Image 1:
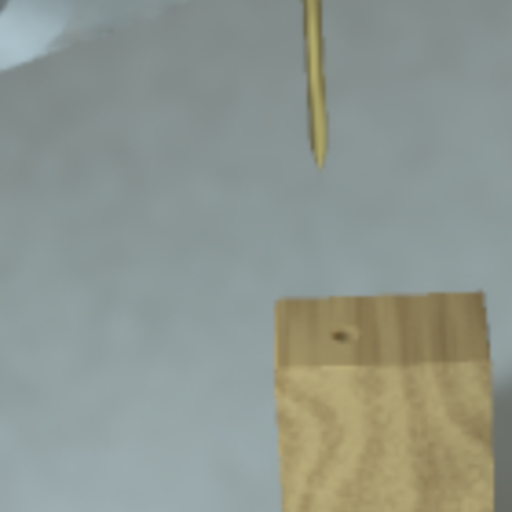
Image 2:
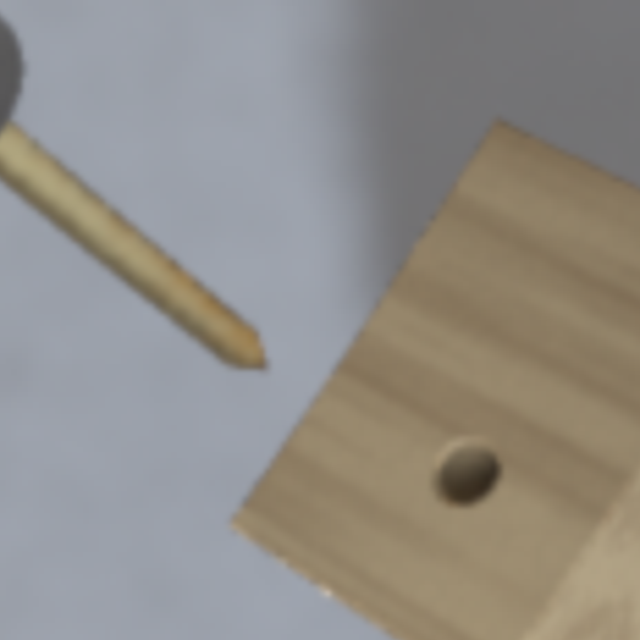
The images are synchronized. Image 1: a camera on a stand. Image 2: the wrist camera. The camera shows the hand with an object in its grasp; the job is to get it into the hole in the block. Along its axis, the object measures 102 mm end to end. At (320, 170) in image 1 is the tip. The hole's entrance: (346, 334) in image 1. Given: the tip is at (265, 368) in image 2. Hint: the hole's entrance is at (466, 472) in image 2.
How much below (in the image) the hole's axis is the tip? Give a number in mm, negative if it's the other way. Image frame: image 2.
0.1
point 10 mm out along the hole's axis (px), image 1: (343, 275)
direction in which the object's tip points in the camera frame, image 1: [0.02, 0.82, 0.57]
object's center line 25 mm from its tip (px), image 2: (79, 213)
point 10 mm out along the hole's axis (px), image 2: (416, 427)
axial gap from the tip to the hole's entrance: 26.3 mm
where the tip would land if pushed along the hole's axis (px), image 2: (414, 491)
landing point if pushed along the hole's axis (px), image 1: (328, 327)
